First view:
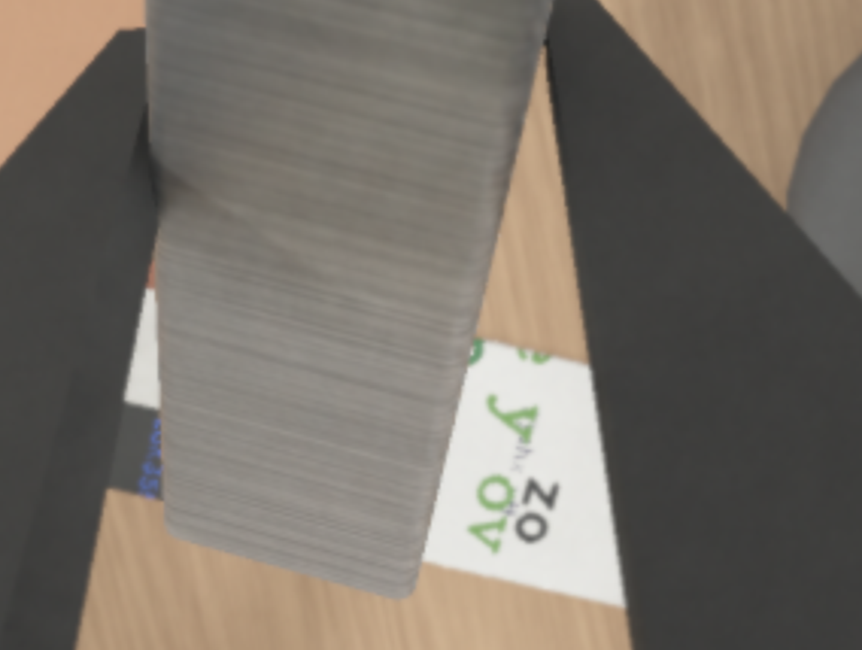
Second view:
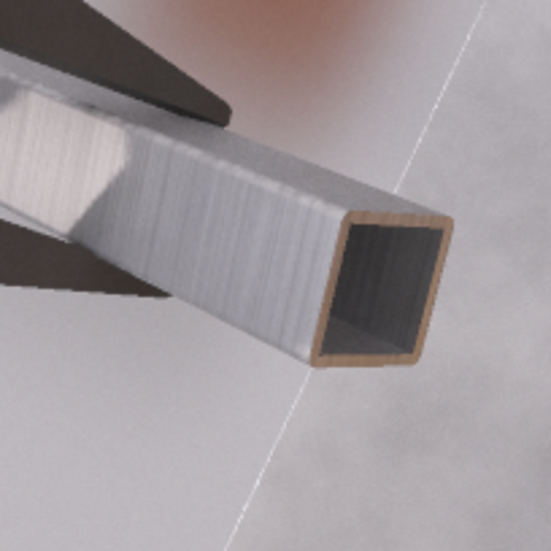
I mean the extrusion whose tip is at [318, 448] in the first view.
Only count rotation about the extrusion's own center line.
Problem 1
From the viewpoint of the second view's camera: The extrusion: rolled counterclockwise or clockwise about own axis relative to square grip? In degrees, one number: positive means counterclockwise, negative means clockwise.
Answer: 16
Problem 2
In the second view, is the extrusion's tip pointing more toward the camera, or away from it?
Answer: toward
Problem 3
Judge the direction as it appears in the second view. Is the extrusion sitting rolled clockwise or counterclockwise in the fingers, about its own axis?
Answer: counterclockwise
